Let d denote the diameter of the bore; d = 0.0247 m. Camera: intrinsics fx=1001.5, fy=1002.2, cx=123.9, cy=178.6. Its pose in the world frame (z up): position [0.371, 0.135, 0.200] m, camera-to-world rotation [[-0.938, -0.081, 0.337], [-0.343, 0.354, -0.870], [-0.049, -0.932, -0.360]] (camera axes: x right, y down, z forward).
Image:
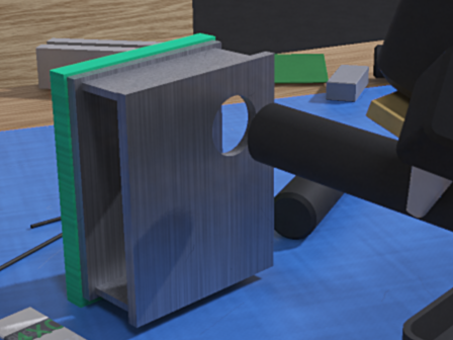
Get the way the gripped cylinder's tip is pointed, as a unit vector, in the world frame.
[0.88, -0.46, 0.06]
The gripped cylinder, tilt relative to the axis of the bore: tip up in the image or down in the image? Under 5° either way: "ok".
ok
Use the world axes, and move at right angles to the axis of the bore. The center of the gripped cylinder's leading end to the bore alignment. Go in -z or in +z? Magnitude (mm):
+z, 0.8 mm
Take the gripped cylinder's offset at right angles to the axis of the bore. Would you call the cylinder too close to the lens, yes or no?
No
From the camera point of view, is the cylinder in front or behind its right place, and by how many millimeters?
Behind, 4.4 mm
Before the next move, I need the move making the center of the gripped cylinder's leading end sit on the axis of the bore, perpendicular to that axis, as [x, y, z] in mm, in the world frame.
[2.3, 3.9, 0.8]
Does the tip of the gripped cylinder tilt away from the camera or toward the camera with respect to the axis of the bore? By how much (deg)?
Toward, 4°
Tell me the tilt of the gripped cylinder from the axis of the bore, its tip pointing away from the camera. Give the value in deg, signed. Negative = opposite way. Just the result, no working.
-4
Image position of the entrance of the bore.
[234, 125]
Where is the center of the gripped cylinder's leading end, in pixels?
[263, 131]
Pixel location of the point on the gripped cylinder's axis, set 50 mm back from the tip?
[371, 167]
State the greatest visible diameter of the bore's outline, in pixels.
62 px
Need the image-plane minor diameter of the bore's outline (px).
42 px
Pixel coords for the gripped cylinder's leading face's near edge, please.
[249, 126]
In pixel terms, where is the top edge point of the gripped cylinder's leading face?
[271, 107]
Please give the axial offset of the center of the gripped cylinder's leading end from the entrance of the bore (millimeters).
11.6 mm
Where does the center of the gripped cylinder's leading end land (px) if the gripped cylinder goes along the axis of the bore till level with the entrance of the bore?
[242, 125]
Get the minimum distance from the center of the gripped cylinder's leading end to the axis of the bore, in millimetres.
4.6 mm
